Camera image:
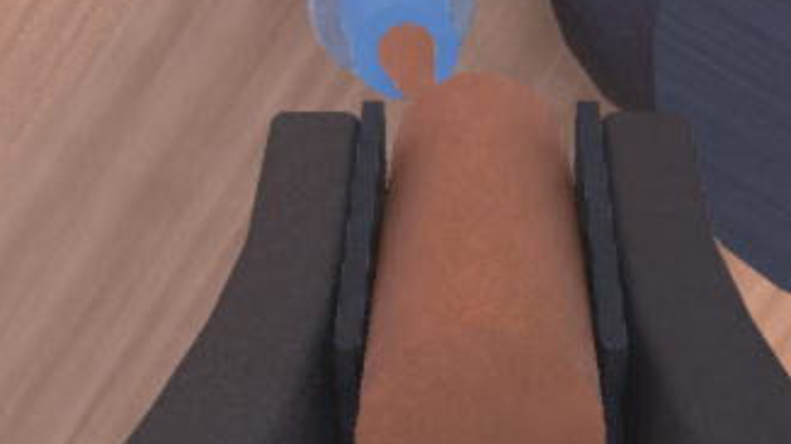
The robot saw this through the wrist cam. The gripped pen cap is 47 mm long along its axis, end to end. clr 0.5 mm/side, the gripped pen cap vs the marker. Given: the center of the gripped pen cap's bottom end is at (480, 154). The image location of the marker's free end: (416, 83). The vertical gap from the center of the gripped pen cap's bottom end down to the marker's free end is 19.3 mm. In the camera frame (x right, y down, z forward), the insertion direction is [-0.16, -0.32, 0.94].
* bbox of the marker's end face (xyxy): [398, 66, 434, 100]
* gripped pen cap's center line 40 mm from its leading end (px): (480, 386)
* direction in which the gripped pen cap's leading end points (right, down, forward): [0.00, -0.25, 0.97]
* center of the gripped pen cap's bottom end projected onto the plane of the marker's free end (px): (450, 67)
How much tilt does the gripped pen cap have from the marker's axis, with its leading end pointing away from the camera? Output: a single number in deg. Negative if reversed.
6.7
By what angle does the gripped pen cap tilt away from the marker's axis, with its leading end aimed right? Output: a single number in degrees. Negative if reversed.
7.5
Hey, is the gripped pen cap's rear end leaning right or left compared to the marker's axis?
left
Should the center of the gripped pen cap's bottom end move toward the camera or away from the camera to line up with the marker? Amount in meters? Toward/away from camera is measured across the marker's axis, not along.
0.000 m
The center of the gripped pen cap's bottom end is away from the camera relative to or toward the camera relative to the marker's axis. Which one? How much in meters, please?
0.000 m
